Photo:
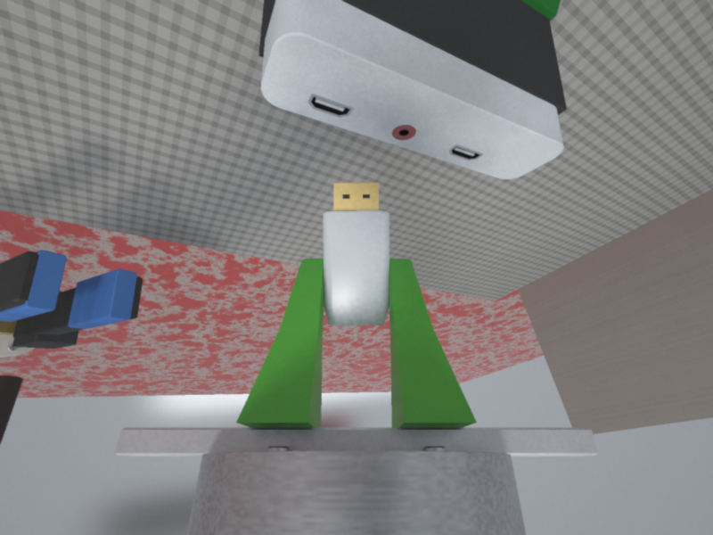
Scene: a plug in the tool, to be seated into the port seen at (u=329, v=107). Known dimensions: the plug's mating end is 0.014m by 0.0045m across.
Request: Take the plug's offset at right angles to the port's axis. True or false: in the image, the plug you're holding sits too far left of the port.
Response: False

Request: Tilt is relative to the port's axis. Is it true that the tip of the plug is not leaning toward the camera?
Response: No

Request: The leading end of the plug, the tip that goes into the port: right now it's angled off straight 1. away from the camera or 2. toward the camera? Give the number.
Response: 2

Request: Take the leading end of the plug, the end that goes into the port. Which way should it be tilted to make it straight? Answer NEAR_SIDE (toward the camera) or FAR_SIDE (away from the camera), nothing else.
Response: FAR_SIDE

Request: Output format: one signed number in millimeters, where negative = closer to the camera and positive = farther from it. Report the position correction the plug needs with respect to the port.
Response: 11.5
